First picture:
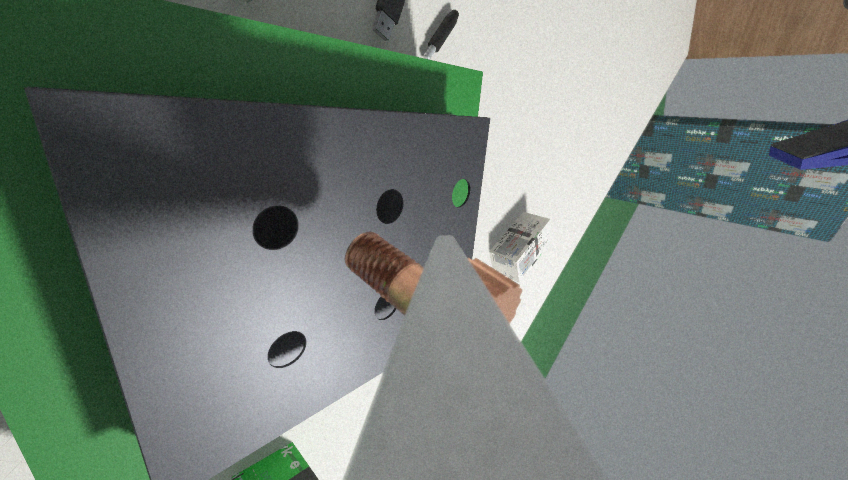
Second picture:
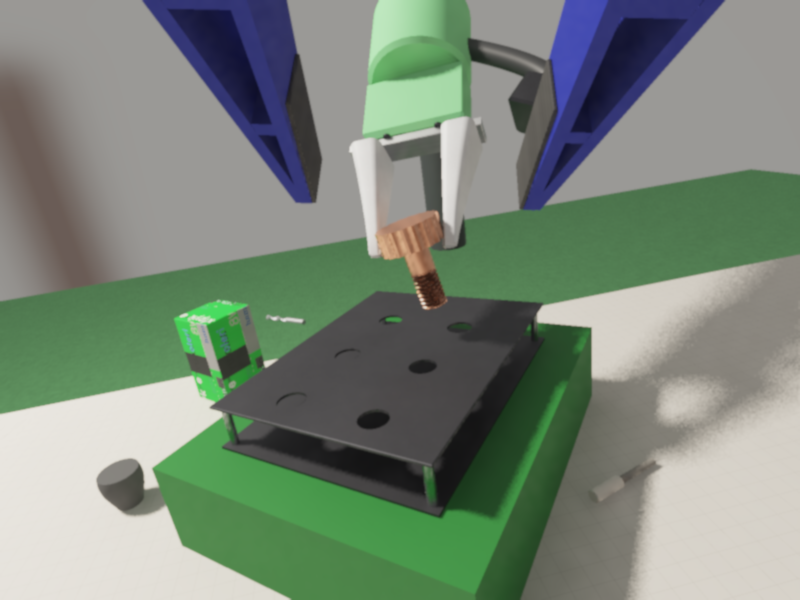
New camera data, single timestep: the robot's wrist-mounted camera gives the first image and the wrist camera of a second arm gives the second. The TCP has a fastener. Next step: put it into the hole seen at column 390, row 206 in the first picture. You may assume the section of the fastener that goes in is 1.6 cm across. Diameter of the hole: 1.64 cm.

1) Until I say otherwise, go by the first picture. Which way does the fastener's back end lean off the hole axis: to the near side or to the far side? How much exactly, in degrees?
far side, 9°
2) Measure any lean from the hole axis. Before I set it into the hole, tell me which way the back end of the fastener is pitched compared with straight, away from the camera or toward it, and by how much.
Away from the camera by 9°
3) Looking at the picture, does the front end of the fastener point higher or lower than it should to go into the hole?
higher
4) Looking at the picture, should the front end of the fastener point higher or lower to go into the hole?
lower
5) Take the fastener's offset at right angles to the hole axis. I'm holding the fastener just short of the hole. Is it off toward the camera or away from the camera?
It's off toward the camera.
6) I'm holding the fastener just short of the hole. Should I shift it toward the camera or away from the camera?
I should shift it away from the camera.
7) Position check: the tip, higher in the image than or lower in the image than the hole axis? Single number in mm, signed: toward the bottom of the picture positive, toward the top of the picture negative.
+20.4
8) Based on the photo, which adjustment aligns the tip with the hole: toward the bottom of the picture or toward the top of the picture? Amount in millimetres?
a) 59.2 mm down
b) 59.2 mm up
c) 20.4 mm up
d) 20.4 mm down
c
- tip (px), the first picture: [361, 250]
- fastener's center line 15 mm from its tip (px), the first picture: [390, 272]
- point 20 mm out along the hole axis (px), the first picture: [421, 217]
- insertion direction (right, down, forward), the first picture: [-0.71, -0.29, 0.64]
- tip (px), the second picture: [435, 304]
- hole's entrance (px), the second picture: [422, 366]
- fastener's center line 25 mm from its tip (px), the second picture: [421, 266]
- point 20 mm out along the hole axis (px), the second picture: [418, 334]
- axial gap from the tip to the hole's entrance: 23.9 mm
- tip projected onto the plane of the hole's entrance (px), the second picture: [439, 339]
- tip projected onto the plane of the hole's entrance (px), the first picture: [326, 231]
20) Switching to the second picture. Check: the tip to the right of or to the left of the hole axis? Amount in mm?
right, 11.7 mm
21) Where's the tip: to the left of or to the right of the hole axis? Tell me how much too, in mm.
right, 11.7 mm
